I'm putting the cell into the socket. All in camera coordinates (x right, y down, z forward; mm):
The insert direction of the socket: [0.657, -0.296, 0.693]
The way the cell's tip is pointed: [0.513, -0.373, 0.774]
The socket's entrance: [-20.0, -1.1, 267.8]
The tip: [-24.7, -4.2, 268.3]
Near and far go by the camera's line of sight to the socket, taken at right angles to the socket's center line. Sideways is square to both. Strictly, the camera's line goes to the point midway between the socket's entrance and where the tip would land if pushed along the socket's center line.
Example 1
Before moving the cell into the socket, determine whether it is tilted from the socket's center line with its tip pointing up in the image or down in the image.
Up

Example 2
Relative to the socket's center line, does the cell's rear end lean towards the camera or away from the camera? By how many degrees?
Towards, 8 degrees

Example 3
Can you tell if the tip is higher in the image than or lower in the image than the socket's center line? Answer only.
Higher

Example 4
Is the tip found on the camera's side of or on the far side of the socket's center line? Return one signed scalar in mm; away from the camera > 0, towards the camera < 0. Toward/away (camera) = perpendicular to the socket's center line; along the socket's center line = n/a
2.7
